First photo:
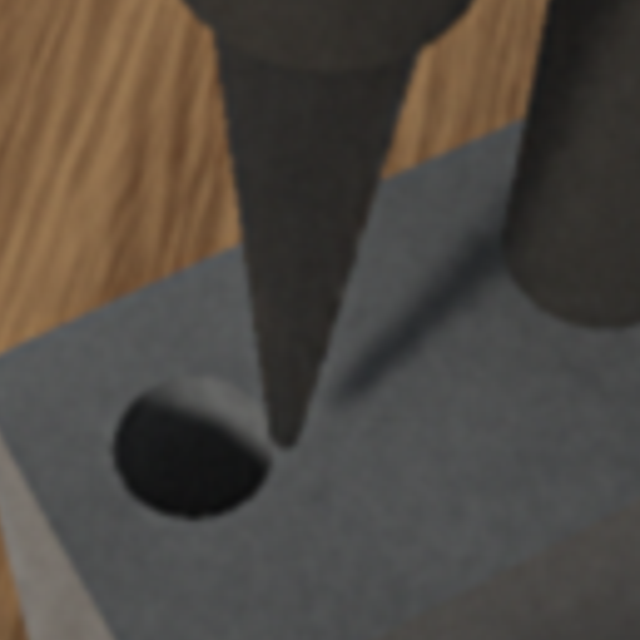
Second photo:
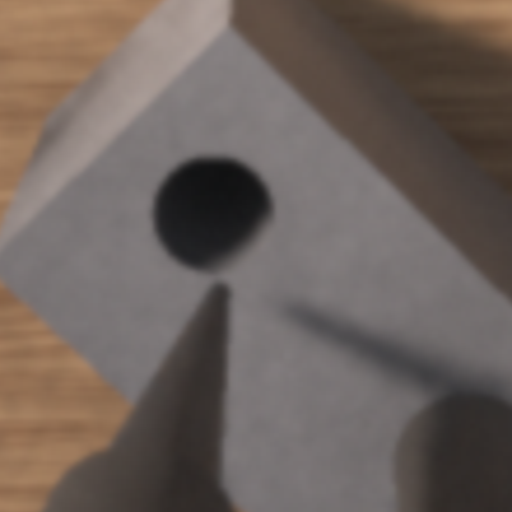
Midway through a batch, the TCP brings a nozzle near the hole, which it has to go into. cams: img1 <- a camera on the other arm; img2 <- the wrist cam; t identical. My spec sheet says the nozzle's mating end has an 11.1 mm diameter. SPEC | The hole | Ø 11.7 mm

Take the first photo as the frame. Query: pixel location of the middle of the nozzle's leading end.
(284, 434)
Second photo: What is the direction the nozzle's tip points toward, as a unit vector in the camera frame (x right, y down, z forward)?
[0.11, -0.25, 0.96]
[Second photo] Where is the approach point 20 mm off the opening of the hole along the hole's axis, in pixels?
(207, 273)
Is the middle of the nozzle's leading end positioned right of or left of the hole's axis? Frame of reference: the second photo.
Right
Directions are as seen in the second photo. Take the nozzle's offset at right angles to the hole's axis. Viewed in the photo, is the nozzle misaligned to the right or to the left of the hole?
Right
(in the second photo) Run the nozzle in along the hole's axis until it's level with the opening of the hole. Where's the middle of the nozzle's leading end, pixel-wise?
(220, 280)
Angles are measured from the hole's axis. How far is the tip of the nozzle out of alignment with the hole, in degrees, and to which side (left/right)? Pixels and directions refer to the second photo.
4.5 degrees, right
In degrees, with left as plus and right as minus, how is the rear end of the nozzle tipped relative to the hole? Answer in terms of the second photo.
+4.5°
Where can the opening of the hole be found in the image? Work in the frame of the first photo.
(193, 447)
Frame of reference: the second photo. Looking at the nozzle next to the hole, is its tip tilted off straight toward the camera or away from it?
Its tip is tilted off toward the camera.
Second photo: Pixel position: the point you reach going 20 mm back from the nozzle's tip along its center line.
(196, 367)
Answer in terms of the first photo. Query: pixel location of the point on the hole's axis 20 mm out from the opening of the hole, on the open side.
(187, 295)
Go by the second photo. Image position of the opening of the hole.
(213, 214)
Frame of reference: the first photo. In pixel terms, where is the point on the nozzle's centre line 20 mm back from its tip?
(295, 301)
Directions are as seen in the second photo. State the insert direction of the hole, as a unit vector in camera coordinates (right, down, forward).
[0.02, -0.21, 0.98]
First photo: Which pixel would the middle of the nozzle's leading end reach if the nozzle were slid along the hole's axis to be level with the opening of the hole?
(283, 461)
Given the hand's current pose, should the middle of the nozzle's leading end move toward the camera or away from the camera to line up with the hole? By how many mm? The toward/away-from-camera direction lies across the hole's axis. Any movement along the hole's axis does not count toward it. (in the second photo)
6.4 mm toward
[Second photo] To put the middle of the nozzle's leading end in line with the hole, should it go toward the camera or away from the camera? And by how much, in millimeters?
6.4 mm toward
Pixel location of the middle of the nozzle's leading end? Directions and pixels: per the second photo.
(219, 292)
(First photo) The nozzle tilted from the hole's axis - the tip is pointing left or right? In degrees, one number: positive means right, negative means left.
-0.7
